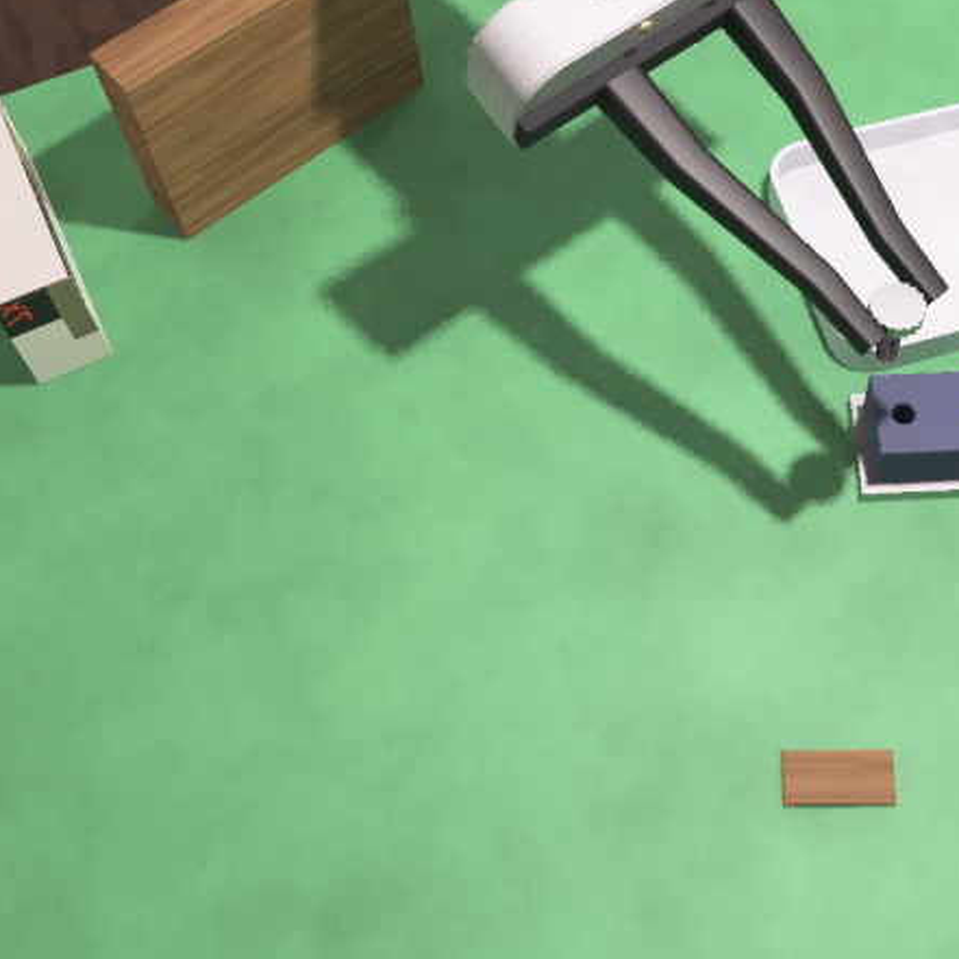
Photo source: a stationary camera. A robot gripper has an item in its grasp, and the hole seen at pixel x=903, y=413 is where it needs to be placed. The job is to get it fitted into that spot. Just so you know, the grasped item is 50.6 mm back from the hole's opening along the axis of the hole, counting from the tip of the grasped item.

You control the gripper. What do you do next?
Move the item 11.2 mm to the right and 7.9 mm away from the viewer. Then slide it straight in.
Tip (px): (885, 354)
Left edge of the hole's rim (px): (892, 410)
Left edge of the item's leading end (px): (874, 351)
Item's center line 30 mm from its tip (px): (897, 305)
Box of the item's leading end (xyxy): [874, 344, 896, 363]
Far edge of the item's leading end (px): (887, 345)
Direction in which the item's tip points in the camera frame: [-0.04, 0.57, 0.82]
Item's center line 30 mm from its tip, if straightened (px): (896, 307)
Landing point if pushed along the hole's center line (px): (869, 423)
